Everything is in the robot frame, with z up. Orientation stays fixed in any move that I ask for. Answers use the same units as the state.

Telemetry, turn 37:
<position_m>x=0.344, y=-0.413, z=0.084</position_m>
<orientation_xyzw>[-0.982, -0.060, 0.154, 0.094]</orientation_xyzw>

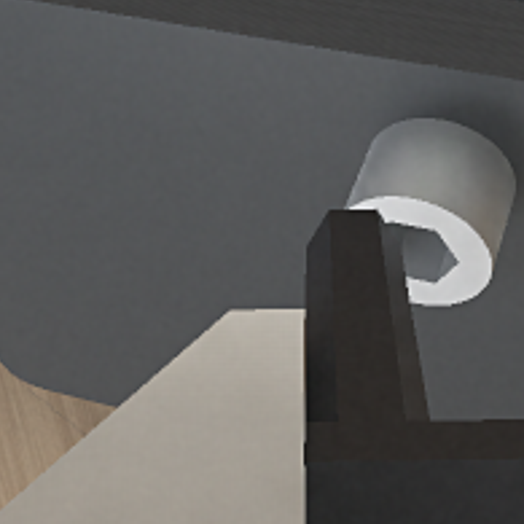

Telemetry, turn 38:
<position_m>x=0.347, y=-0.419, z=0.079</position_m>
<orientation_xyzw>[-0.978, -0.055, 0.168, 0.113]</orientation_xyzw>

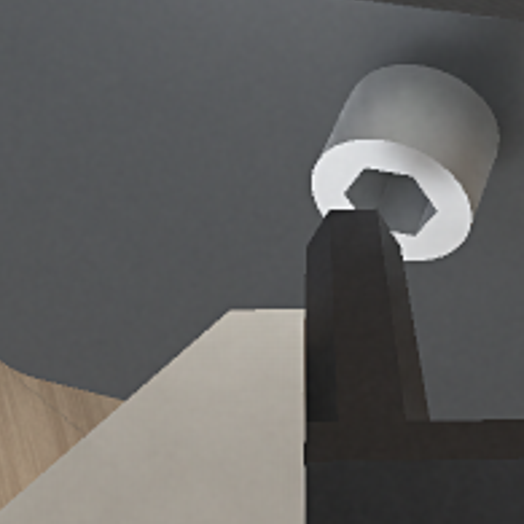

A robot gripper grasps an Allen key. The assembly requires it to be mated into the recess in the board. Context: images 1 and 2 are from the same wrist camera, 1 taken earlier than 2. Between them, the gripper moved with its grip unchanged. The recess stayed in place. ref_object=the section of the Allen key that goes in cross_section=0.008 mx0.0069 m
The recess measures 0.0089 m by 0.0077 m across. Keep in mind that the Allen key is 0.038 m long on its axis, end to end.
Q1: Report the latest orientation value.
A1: [-0.978, -0.055, 0.168, 0.113]
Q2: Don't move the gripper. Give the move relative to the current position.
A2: x=0.000, y=0.000, z=0.000
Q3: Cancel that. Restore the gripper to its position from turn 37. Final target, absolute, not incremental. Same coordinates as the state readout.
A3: x=0.344, y=-0.413, z=0.084
